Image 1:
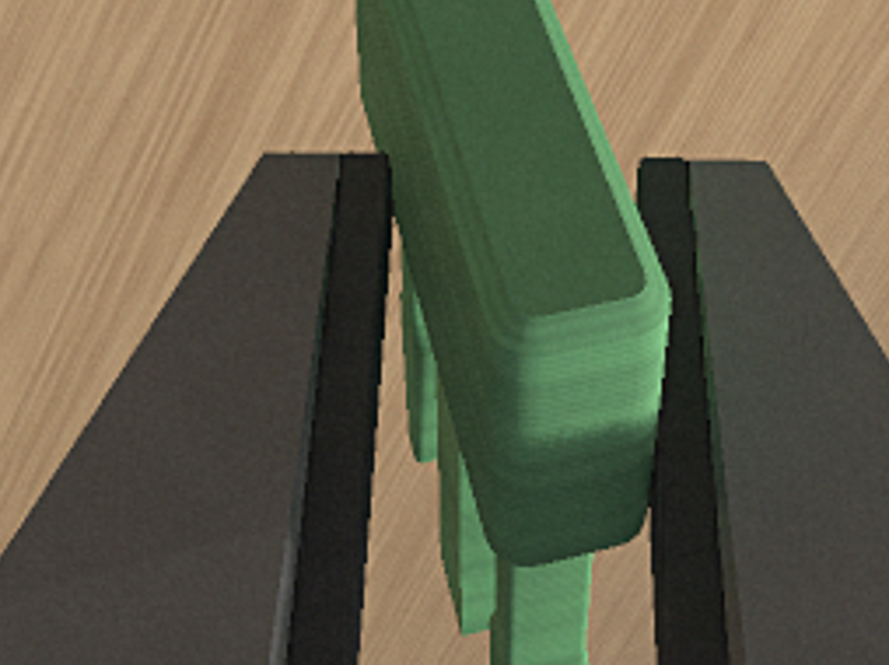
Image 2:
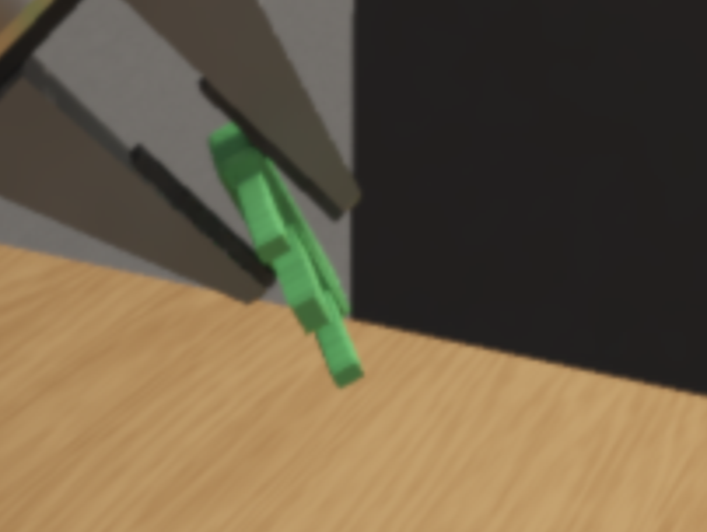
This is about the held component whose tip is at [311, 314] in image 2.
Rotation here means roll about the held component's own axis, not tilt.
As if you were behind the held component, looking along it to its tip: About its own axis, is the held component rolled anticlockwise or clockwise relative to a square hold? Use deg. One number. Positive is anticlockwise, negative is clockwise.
16
